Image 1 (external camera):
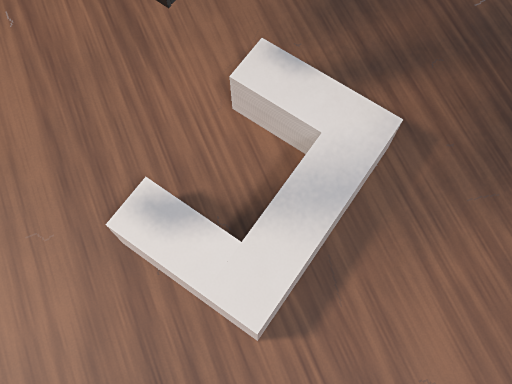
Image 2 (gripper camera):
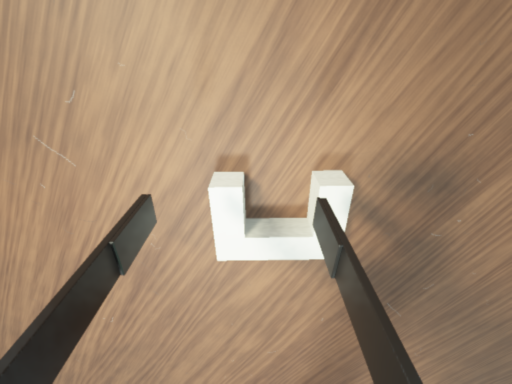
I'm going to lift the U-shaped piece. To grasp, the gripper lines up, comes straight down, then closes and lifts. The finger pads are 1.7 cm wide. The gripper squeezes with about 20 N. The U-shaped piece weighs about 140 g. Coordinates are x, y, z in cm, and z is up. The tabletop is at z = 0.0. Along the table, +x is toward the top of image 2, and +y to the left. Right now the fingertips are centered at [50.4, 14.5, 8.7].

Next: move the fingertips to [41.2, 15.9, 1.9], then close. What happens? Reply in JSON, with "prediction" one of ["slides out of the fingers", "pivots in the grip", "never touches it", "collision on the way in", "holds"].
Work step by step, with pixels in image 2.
Open fingertips: [186, 252] and [272, 253]
Their height above the table: 1.9 cm
Way in: a finger hits the U-shaped piece at [274, 253].
Answer: {"prediction": "collision on the way in"}

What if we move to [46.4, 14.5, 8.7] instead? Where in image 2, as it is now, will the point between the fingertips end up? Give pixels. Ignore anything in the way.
[237, 266]

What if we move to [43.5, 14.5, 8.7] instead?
[239, 299]

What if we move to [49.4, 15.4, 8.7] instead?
[218, 225]

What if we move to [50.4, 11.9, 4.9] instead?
[278, 177]

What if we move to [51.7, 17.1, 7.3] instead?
[186, 174]

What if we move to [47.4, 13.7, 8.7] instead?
[250, 253]

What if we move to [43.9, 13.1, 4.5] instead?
[259, 249]
